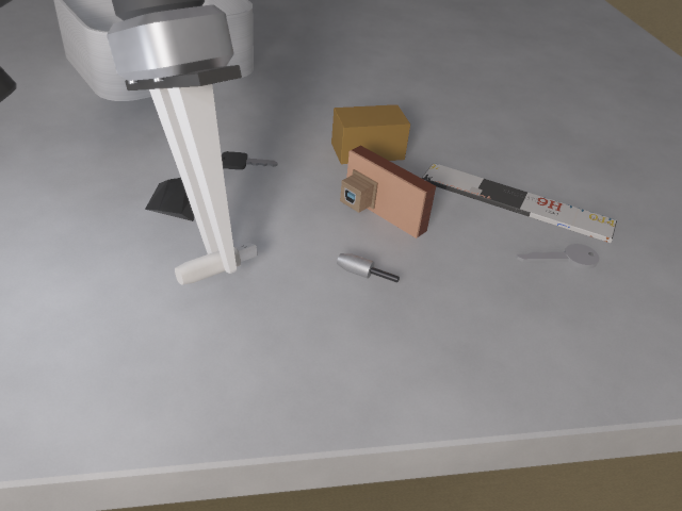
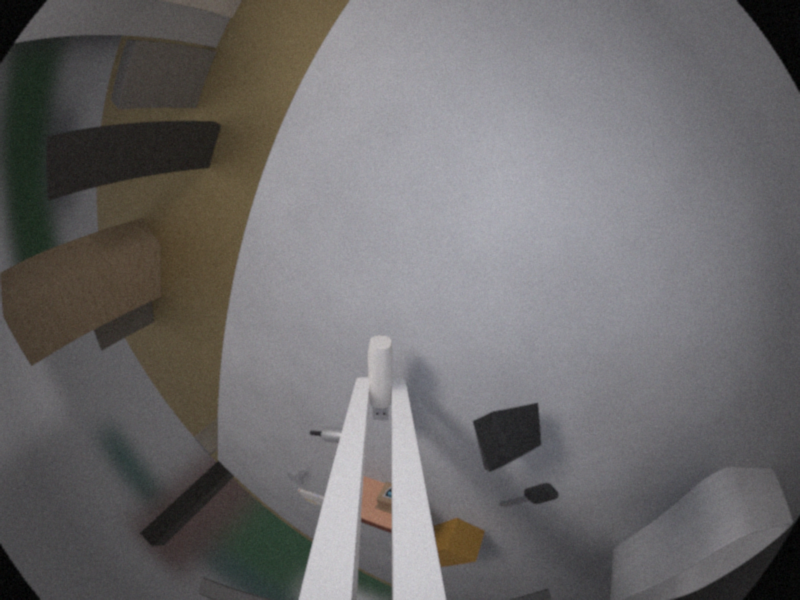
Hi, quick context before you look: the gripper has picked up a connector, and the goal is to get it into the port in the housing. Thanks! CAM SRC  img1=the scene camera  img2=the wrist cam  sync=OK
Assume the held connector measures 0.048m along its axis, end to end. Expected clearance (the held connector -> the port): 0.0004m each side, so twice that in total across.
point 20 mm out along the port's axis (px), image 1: (328, 208)
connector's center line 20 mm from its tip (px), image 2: (380, 389)
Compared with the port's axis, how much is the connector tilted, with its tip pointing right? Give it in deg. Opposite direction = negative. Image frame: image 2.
-5
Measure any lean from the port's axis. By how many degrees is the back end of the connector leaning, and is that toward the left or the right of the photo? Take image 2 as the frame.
5°, toward the right.
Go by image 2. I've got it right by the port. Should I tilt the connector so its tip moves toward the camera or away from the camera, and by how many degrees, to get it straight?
Tip toward the camera, 7°
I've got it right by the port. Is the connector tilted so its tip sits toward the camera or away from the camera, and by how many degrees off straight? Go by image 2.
Tip away from the camera, 7°
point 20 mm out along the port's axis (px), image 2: (389, 479)
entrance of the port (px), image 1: (349, 196)
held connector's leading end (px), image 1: (253, 249)
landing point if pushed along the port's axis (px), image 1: (349, 197)
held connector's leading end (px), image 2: (380, 415)
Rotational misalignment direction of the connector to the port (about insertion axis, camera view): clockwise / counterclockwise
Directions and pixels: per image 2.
counterclockwise
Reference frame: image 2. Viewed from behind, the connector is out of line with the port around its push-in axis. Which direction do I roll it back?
Clockwise
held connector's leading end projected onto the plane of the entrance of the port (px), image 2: (393, 493)
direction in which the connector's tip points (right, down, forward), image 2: [-0.02, 0.88, 0.47]
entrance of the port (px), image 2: (392, 493)
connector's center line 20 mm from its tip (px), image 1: (223, 260)
